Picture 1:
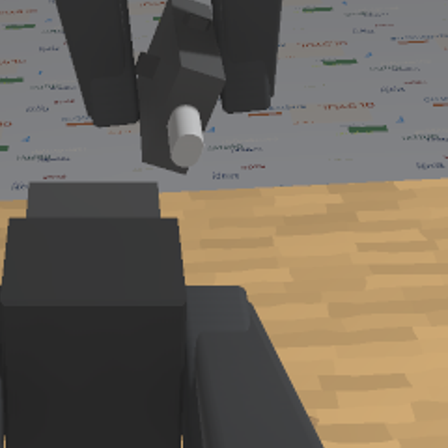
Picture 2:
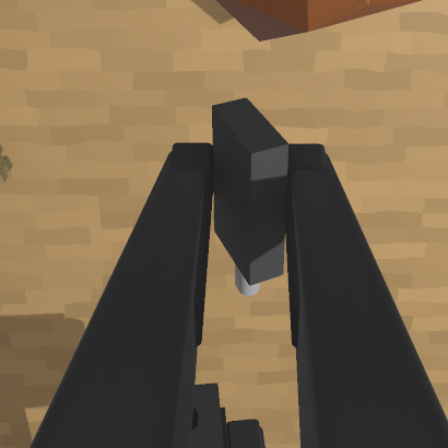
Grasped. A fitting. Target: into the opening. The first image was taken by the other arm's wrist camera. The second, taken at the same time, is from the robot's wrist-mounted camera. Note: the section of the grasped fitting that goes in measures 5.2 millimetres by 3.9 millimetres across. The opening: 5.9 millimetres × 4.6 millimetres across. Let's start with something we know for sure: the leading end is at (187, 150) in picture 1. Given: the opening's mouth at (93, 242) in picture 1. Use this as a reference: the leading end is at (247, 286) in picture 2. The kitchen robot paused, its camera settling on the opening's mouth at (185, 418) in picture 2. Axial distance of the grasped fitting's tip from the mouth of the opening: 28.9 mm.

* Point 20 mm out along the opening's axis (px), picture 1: (93, 153)
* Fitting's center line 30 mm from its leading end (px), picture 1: (174, 56)
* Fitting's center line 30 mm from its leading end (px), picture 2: (248, 149)
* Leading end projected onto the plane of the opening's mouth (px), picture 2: (246, 393)
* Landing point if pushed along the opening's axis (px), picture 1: (204, 275)
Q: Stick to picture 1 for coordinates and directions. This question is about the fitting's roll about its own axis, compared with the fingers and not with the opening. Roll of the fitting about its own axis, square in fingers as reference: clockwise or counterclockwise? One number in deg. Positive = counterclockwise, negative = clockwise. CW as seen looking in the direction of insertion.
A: 26
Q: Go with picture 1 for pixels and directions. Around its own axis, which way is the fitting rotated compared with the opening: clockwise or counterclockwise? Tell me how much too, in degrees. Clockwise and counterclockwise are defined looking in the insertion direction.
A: Counterclockwise, 19 deg
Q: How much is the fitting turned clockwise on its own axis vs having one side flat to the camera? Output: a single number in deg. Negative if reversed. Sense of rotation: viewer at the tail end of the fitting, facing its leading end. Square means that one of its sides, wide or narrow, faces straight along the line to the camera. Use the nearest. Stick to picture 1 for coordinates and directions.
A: -28
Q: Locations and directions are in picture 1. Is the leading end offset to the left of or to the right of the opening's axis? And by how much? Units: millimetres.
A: Right, 12 mm
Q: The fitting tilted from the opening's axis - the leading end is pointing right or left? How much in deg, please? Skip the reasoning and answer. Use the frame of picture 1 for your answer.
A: 0 deg
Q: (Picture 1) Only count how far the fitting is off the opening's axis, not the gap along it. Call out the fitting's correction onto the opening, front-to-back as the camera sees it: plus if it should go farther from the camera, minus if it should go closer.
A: -5 mm
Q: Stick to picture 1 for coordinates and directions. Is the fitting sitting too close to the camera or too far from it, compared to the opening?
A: Too far
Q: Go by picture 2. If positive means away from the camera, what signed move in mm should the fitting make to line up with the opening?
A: -5 mm
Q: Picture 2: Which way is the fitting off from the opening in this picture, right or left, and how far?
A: Right, 12 mm
